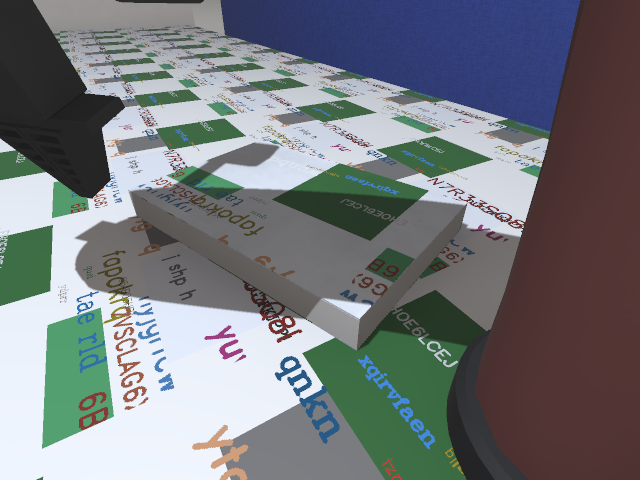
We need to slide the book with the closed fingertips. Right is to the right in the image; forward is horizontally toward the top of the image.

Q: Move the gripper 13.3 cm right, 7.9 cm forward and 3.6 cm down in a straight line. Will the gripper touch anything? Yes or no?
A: Yes
